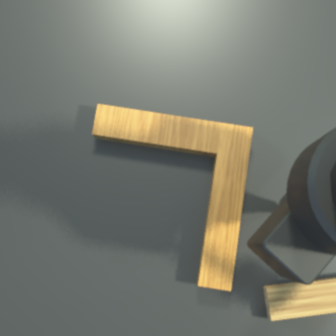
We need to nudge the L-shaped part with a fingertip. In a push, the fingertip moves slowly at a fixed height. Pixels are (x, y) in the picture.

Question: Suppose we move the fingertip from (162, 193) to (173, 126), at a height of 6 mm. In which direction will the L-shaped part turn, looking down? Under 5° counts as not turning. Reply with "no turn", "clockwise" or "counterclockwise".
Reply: clockwise
